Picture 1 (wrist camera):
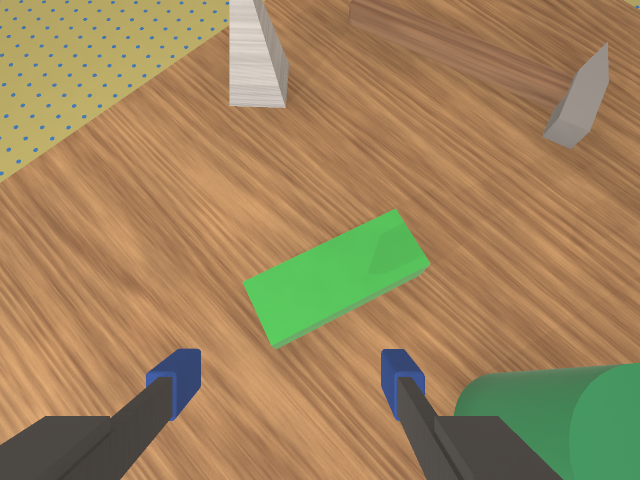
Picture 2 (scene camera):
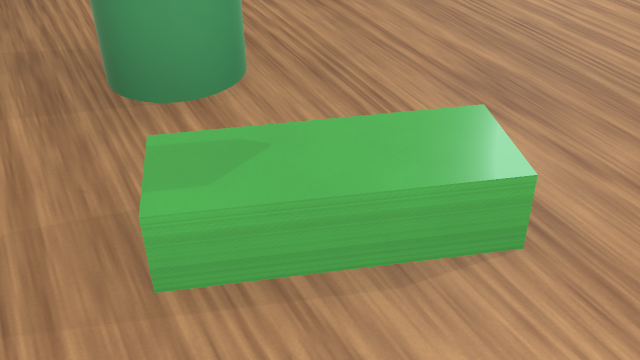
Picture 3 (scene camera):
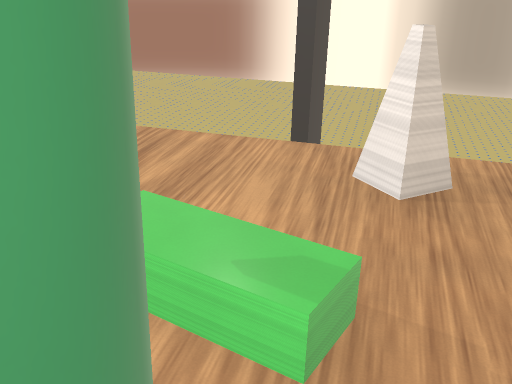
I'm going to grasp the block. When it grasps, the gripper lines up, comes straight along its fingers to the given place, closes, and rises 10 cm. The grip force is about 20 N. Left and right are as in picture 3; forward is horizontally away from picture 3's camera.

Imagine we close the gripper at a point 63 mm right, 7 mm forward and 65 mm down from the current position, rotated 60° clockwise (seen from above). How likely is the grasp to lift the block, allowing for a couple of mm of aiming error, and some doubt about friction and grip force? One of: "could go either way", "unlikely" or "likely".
likely
